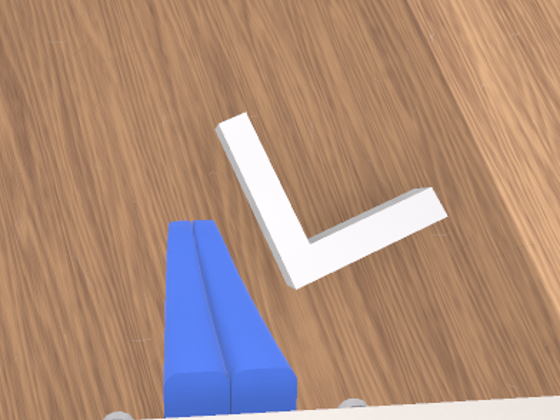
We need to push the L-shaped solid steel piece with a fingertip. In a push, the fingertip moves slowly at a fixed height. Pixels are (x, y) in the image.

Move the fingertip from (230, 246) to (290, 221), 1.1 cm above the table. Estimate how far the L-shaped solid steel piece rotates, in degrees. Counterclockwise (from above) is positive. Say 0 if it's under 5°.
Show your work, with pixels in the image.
In the image, it goes mostly right.
The center of mass is at (312, 211).
The push's line passes through the center of mass.
Pushing right, through the center of mass, slides it with almost no turn.
Answer: 0
